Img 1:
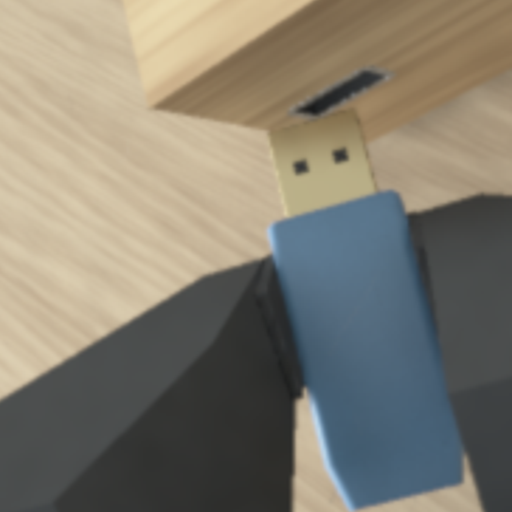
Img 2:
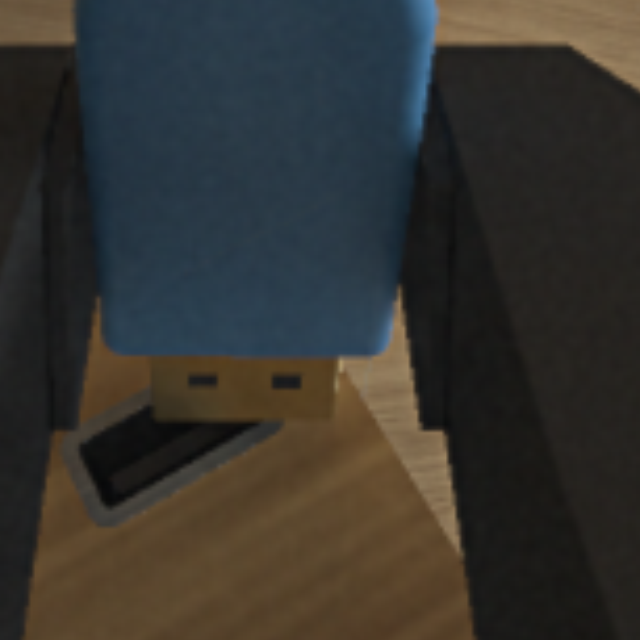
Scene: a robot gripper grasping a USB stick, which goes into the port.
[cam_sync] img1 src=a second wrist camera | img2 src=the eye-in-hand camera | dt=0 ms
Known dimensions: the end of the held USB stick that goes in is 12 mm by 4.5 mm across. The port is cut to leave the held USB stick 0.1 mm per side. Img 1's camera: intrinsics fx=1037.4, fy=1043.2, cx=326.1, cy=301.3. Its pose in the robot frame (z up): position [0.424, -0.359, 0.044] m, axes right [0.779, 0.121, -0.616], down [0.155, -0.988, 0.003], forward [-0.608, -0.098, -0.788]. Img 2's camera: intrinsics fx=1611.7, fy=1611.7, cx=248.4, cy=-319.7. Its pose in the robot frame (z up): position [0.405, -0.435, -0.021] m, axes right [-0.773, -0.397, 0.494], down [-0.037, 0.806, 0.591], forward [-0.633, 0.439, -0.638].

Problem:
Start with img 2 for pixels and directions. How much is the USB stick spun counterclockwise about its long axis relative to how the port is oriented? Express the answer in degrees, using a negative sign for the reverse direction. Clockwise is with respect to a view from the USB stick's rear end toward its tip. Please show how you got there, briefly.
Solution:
Across its tip, its midline runs from x=153, y=388 to x=333, y=389
Matched to the port, that would run from x=163, y=432 to x=320, y=346
So it's rolled about 30° clockwise
=> -30
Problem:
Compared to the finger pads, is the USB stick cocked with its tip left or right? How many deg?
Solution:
1° left
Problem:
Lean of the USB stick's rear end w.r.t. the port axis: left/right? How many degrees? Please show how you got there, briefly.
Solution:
Tip at x=243, y=388
30 mm back along its center line: x=250, y=126
If it were straight, that would be at x=242, y=146
The difference has a component of 9.6 px right
At about 18.46 px/mm, that's 9.6 / 18.46 = 0.5 mm
Its rear end leans asin(0.5 / 30) = 1° that way, so its tip points left
=> 1° right
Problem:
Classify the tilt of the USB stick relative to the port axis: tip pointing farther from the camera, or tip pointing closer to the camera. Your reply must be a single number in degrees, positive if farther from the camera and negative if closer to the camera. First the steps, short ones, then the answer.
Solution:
If it were straight, the USB stick would be seen about 23° from end-on
It's seen about 26° from end-on
Its rear end leans 26 - 23 = 3° farther from the camera, so its tip points closer to the camera
=> -3
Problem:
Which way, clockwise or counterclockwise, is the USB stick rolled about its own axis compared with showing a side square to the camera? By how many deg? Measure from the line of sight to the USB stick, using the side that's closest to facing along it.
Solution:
1° counterclockwise
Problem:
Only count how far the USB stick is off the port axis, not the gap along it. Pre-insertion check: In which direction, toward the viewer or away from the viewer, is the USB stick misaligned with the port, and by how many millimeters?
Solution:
Away from the viewer, 1.6 mm
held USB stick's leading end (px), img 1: x=312, y=124
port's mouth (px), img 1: x=340, y=93
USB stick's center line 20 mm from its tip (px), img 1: x=350, y=271
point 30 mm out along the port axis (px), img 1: x=401, y=316
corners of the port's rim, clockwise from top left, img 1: x=293, y=111, x=366, y=69, x=388, y=75, x=316, y=116
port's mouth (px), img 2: x=174, y=431
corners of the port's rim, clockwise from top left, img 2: x=75, y=445, x=237, y=355, x=272, y=416, x=106, y=512
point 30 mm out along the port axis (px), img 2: x=156, y=199
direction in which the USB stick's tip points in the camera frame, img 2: [-0.01, 0.76, 0.65]
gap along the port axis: 2.2 mm
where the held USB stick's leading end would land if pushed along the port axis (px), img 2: x=243, y=402
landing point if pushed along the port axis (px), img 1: x=308, y=109
